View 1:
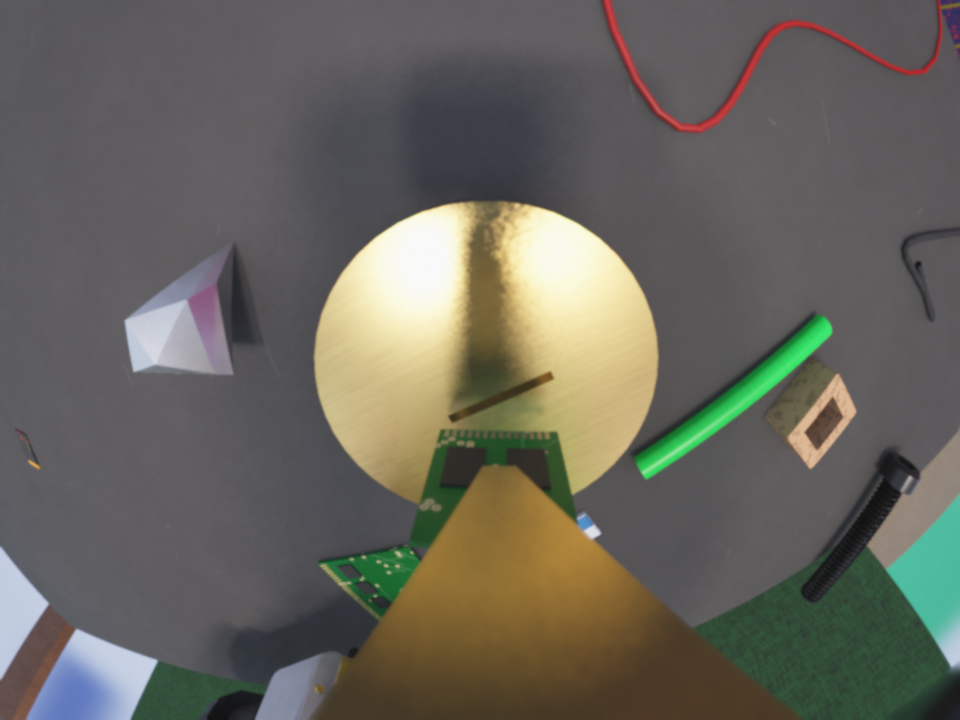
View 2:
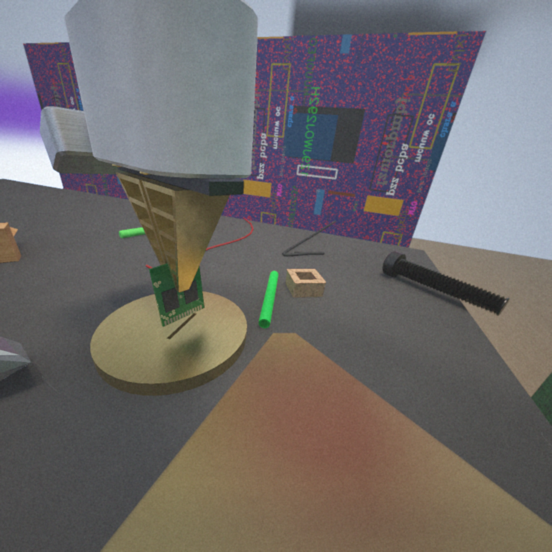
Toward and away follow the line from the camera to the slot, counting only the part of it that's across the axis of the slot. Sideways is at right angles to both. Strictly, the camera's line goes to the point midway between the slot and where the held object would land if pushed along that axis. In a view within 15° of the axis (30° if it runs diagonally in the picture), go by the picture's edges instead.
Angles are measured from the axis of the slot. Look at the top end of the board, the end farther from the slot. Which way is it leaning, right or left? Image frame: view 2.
Left

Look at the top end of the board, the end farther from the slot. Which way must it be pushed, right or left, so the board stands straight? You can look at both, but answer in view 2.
Right

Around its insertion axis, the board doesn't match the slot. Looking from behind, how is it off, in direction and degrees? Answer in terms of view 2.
Clockwise by 26°

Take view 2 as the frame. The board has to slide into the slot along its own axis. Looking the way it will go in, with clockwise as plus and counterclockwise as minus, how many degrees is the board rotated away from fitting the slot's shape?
+26°

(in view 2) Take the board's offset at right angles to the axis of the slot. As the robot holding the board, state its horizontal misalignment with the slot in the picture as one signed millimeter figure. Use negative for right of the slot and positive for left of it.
-1.6 mm

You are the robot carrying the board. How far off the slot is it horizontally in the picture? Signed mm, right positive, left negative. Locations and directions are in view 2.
+1.6 mm

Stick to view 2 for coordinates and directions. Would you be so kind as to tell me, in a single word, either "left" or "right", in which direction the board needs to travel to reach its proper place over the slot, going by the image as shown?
left

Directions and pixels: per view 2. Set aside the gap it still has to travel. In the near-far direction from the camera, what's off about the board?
It's too near the camera.

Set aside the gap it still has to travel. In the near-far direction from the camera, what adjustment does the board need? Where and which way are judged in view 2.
Move it farther from the camera.

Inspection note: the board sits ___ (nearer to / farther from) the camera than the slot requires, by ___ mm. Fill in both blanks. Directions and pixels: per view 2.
Nearer to, 4.7 mm
